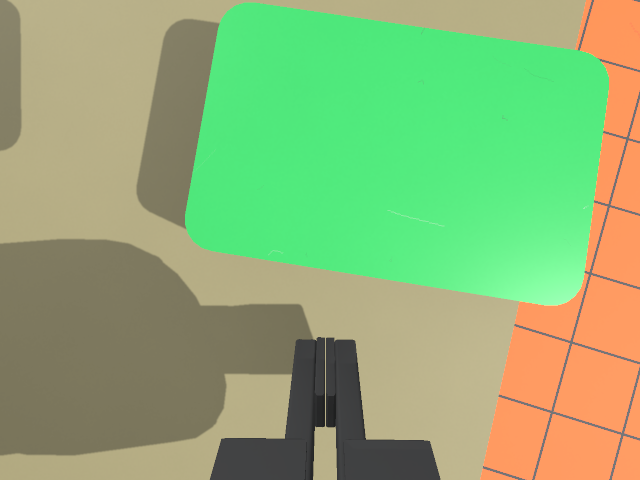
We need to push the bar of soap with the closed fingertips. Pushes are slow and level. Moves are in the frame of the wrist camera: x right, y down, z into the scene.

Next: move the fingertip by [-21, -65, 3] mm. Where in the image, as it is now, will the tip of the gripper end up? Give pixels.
[247, 106]

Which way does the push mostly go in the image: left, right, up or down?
up

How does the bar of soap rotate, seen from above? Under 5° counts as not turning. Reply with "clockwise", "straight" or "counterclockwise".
clockwise
